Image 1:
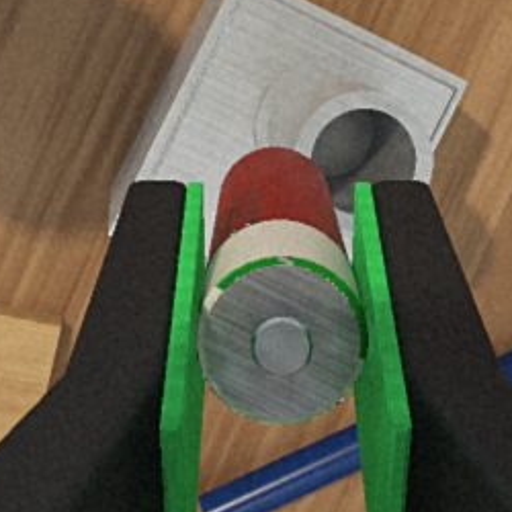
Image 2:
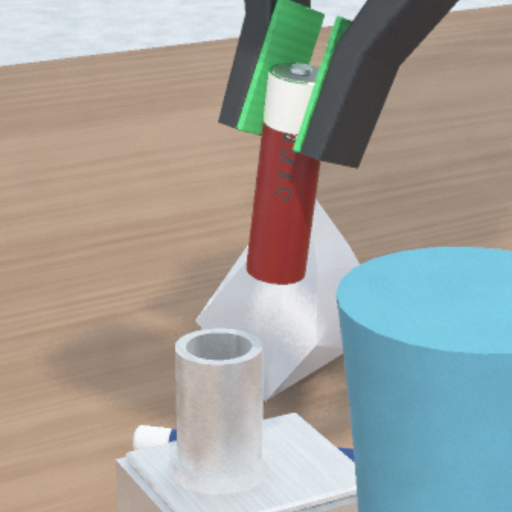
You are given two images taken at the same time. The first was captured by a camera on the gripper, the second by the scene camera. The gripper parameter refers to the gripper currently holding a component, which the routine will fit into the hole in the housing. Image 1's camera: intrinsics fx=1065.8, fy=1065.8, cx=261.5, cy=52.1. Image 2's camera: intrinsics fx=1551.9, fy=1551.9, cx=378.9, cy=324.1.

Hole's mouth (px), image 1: [363, 161]
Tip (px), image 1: [274, 200]
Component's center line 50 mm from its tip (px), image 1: [281, 342]
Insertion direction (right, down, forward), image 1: [-0.13, -0.08, 0.99]
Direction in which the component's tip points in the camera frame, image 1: [0.00, -0.09, 1.00]
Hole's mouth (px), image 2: [218, 346]
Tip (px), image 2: [275, 272]
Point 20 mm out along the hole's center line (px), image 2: [218, 271]
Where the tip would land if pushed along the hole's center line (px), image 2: [274, 363]
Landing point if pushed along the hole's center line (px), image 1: [252, 166]
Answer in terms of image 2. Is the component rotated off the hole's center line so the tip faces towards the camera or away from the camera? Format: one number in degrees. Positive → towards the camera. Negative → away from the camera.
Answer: -4
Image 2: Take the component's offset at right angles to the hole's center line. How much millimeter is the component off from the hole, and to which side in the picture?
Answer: 13.8 mm to the right
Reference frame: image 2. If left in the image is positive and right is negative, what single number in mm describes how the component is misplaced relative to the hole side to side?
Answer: -13.8 mm
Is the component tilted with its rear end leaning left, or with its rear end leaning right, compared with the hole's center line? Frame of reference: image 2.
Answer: Right
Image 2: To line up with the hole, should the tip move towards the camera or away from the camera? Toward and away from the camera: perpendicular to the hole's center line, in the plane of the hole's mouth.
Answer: Away
